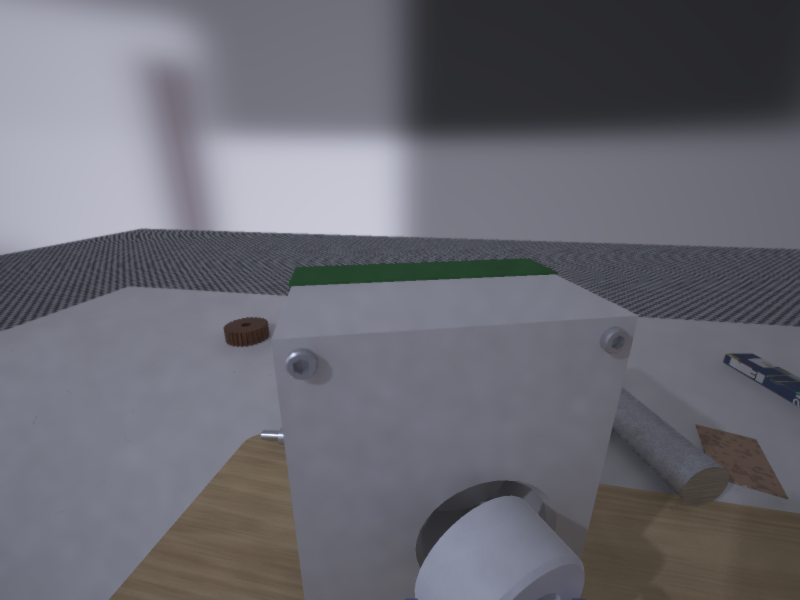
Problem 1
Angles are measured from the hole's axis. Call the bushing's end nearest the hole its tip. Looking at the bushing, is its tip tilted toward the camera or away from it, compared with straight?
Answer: toward
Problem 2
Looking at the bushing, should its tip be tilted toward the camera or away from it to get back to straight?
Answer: away
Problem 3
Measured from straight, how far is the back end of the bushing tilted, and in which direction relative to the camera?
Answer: 8°, away from the camera
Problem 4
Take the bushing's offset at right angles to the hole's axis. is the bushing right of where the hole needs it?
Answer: no
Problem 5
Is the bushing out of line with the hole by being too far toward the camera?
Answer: Yes
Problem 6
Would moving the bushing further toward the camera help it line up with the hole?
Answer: No
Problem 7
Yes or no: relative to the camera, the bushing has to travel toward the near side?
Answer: No
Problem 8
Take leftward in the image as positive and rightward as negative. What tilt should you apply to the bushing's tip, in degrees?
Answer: -16°
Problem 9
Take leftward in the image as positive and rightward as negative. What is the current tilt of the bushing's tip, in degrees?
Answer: 16°
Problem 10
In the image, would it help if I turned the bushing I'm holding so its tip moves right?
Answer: Yes
